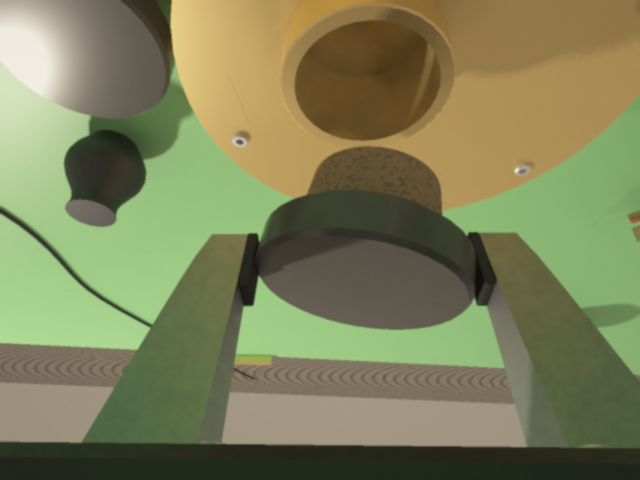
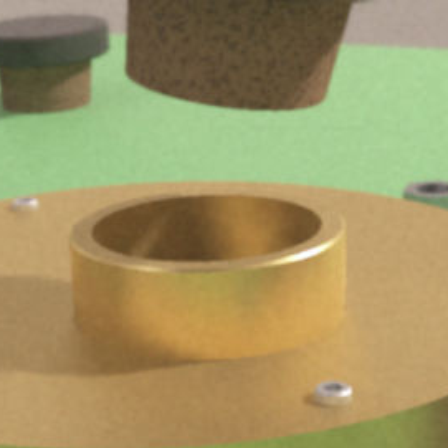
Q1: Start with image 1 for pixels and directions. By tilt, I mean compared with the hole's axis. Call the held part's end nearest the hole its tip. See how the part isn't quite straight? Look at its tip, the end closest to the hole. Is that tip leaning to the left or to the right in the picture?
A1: Right
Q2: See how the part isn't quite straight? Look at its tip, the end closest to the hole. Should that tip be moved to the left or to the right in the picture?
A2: Left
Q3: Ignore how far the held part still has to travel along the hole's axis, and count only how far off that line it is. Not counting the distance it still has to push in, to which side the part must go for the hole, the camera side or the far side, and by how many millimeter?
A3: To the camera side, 14.2 mm.
